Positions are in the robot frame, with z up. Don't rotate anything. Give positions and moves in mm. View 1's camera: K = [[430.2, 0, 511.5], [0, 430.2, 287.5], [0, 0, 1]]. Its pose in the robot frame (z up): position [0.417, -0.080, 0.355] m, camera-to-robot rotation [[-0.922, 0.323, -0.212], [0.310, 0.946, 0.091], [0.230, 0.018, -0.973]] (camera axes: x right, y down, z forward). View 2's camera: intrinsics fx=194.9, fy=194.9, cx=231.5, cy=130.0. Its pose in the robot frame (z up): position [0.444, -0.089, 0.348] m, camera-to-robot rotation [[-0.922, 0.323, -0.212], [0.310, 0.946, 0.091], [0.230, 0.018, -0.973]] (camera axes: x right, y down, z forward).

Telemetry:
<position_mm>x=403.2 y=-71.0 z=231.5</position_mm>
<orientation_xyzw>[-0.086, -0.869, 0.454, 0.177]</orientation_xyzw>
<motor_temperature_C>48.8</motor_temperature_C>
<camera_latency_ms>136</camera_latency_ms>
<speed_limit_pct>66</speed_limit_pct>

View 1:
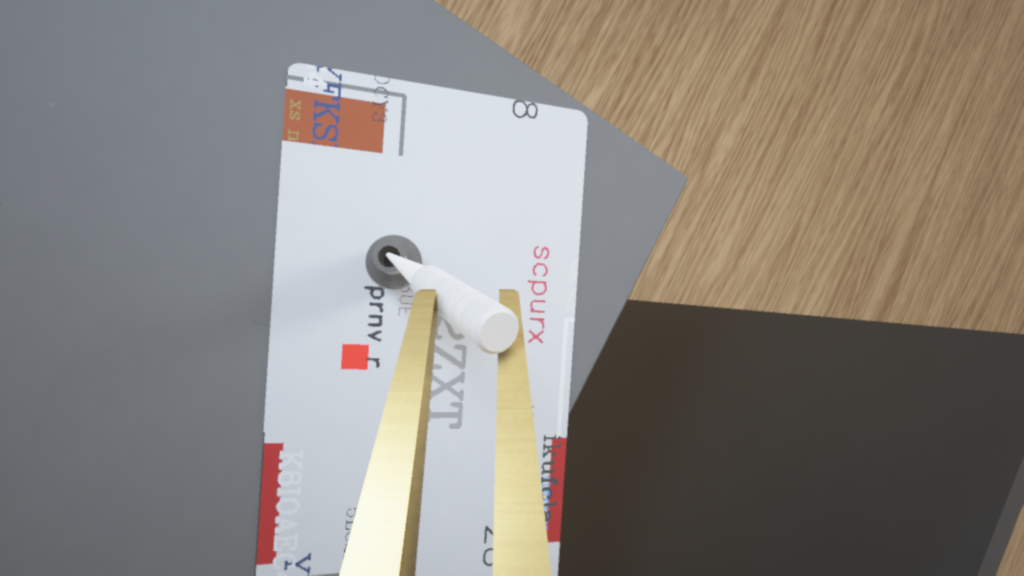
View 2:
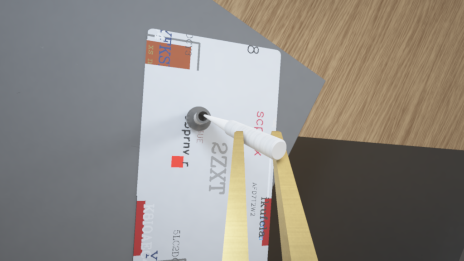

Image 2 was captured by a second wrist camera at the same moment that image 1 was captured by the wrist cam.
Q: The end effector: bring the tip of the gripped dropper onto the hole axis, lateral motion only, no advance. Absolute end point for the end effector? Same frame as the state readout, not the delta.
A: x=403.5 y=-71.1 z=231.5
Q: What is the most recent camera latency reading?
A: 136 ms
